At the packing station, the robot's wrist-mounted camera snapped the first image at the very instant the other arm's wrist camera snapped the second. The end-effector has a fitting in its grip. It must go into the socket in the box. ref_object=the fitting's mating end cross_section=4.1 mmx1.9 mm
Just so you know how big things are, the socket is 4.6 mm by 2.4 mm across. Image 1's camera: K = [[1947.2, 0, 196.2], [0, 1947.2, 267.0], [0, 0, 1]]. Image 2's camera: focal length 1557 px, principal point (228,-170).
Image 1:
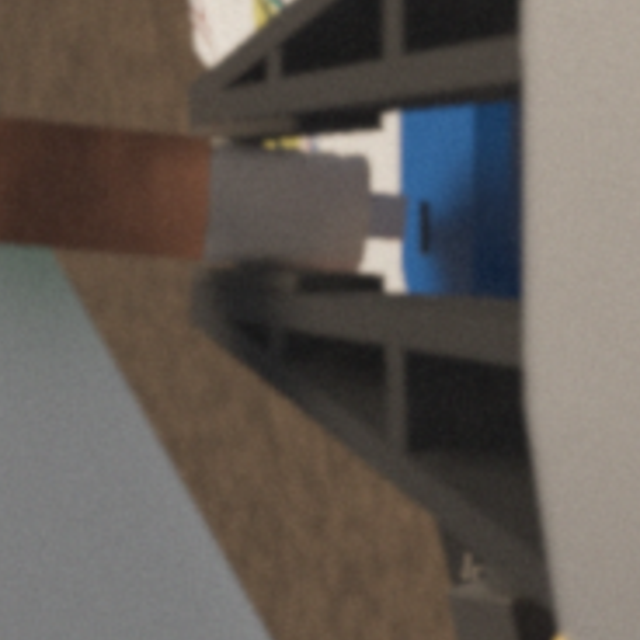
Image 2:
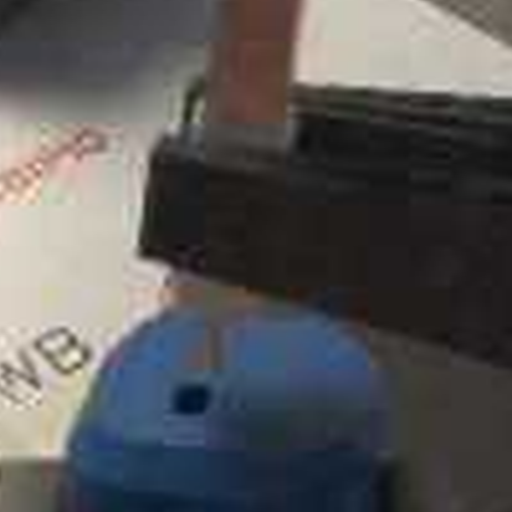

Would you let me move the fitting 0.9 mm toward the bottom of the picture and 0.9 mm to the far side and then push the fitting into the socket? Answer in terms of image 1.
Not yet. Tilt the fitting's rear end 5° toward the bottom of the picture and 7° to the far side, pivoting on its leading end. Then make that move, and push it straight in.
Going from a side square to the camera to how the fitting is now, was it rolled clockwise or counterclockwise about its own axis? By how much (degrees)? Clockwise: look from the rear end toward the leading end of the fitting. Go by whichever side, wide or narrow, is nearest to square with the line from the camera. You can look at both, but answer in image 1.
Hard to tell from this view: probably between 22° clockwise and 12° counterclockwise. I'd look again from closer, or from another side.
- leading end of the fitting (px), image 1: (401,218)
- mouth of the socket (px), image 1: (424,228)
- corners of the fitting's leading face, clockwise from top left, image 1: (398,194), (409,194), (405,242), (395,241)
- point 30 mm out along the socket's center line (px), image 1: (77,233)
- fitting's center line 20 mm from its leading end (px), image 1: (181,198)
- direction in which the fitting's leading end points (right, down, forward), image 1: [0.93, 0.07, 0.36]
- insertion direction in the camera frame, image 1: [0.97, -0.02, 0.24]
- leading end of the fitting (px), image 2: (206,362)
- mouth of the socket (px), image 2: (191,399)
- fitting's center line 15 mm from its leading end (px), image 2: (240,155)
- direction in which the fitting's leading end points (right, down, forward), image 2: [-0.16, 0.99, 0.02]
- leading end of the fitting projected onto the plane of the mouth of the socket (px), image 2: (205,394)
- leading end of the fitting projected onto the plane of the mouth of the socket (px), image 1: (428,217)
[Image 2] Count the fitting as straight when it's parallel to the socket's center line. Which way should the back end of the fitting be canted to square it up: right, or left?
It should be canted left.
